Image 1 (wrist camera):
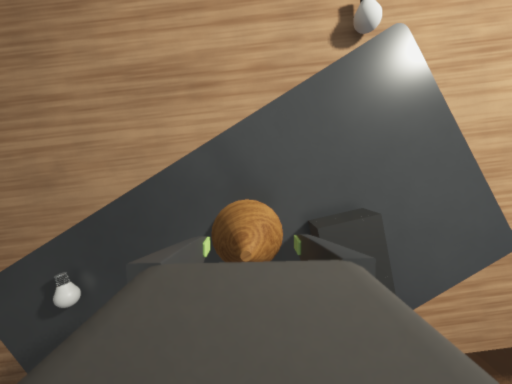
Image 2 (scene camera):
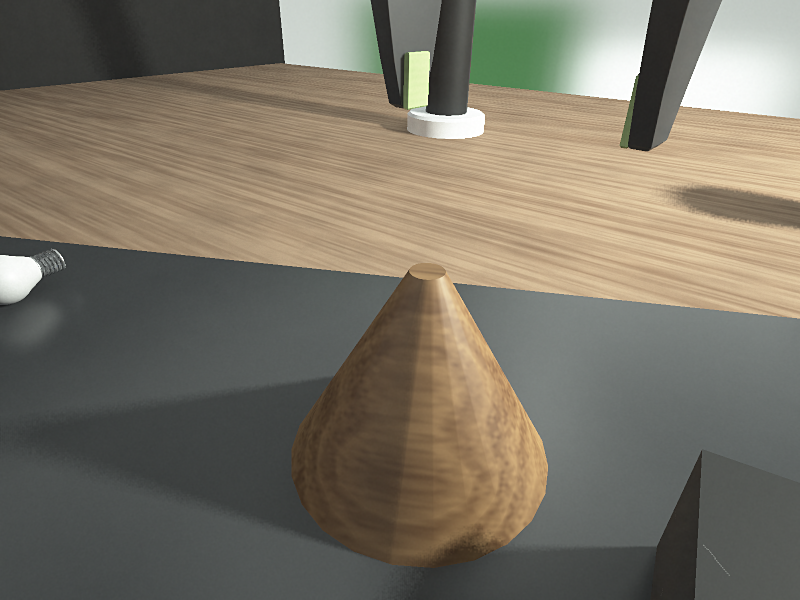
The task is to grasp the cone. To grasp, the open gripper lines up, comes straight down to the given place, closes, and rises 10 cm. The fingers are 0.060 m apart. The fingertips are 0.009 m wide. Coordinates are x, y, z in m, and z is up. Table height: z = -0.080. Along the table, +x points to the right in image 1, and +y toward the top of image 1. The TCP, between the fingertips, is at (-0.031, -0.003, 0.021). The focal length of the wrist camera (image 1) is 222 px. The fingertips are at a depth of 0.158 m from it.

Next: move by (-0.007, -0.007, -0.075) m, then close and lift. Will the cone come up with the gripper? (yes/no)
no

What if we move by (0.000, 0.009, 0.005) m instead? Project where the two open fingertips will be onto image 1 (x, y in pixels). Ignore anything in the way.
(208, 232) and (295, 230)

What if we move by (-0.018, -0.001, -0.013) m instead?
(190, 239) and (267, 237)

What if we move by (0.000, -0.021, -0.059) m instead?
(221, 244) and (282, 243)

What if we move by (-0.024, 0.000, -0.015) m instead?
(182, 237) and (259, 235)

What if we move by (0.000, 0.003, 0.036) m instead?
(197, 257) and (306, 255)

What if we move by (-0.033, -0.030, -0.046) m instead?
(183, 259) and (248, 257)

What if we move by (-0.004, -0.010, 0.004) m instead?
(202, 258) and (288, 256)

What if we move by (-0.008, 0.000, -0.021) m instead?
(204, 235) and (278, 233)
